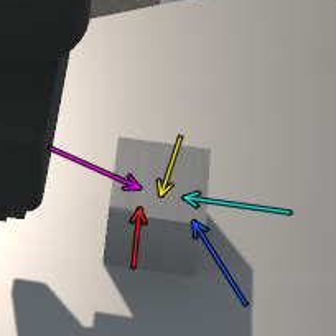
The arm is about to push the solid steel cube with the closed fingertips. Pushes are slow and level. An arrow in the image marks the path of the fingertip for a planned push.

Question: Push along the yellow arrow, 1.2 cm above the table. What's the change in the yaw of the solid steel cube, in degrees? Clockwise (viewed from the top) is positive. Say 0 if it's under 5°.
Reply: 0
